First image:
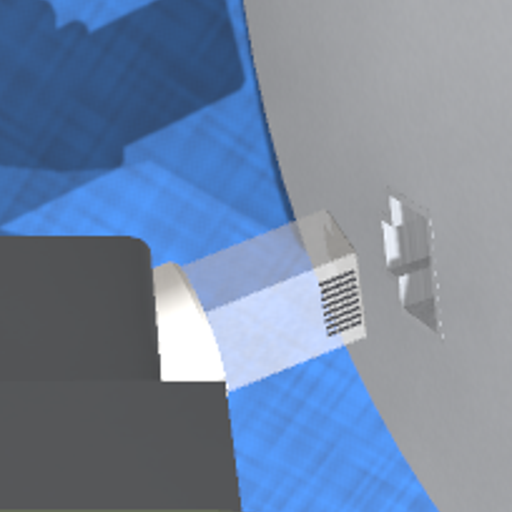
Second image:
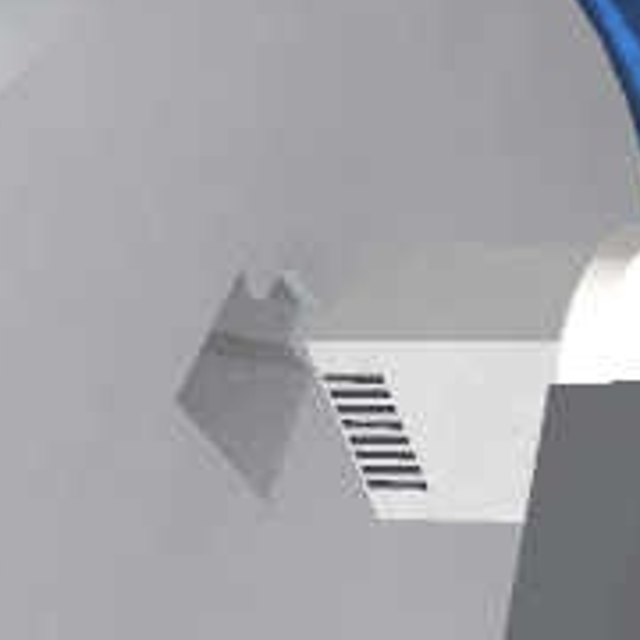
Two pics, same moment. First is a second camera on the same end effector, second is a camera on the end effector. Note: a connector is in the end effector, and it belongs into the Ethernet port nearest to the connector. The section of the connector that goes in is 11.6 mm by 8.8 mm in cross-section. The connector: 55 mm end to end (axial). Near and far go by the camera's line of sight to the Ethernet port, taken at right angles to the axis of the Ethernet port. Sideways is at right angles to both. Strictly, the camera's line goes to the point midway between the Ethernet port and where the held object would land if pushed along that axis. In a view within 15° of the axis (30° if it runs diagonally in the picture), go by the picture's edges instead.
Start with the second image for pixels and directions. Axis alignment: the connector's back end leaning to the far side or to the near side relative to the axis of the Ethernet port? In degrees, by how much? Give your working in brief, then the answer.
If it were straight, the connector would be seen about 60° from end-on
It's seen about 56° from end-on
Its back end leans 60 - 56 = 4° to the near side, so its tip points to the far side
Answer: 4 deg to the near side

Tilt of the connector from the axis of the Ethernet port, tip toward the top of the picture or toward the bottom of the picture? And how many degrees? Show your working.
Tip at (370, 381)
10 mm back along its center line: (537, 382)
If it were straight, that would be at (540, 412)
The difference has a component of 29.5 px toward the top of the picture
At about 21.95 px/mm, that's 29.5 / 21.95 = 1.3 mm
Its back end leans asin(1.3 / 10) = 7° that way, so its tip points toward the bottom of the picture
Answer: 7 deg down

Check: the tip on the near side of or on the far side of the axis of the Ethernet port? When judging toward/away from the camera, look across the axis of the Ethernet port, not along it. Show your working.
The second image: tip at (370, 381), Ethernet port at (254, 387)
The first image: tip at (348, 272), Ethernet port at (413, 264)
Let g be the gap along the axis, d the offset away from the second image's camera, and s the offset downward in the second image
s ≈ -1.3 mm
In the second image it looks 5.6 mm out along the axis: 0.85 g + 0.53 d = 5.6
In the first image it looks -1.2 mm across the axis (down is positive): -0.99 d + 0.13 s = -1.2
Solving: g = 5.9 mm, d = 1.0 mm
Answer: Far side

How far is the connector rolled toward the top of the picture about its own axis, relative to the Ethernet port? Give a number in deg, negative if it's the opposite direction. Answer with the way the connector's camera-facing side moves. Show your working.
Across its tip, its midline runs from (334, 293) to (405, 466)
Matched to the Ethernet port, that would run from (316, 326) to (420, 432)
So it's rolled about 19° toward the top of the picture
Answer: +19
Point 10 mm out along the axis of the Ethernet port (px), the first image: (317, 295)
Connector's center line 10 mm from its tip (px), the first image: (250, 311)
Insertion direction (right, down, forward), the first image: [0.94, -0.31, 0.15]
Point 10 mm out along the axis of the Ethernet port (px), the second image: (420, 418)
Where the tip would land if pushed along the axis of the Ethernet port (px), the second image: (272, 363)
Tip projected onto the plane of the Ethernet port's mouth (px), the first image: (405, 253)
